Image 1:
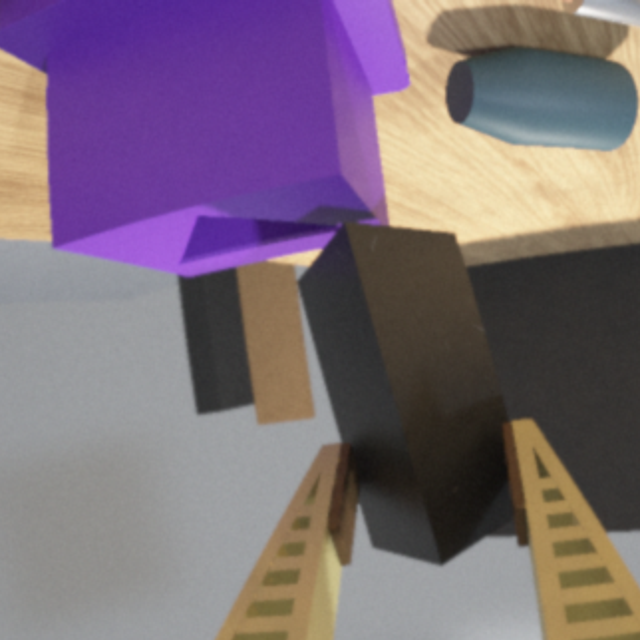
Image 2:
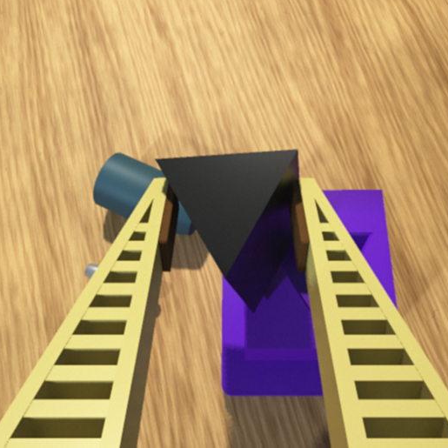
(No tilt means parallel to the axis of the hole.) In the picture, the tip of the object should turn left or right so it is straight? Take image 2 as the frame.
left

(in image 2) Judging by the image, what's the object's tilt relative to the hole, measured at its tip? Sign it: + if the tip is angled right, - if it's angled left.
7°

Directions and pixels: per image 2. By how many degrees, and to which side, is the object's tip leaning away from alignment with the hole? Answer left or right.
7 degrees, right

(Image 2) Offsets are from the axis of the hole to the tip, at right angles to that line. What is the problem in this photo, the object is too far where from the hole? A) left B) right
A

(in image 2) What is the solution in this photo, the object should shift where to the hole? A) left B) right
B

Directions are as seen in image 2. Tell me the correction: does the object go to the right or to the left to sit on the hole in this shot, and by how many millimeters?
To the right, 26.7 millimeters

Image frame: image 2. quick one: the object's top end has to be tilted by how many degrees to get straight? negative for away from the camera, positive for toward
-6°

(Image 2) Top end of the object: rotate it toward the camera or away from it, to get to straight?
Away
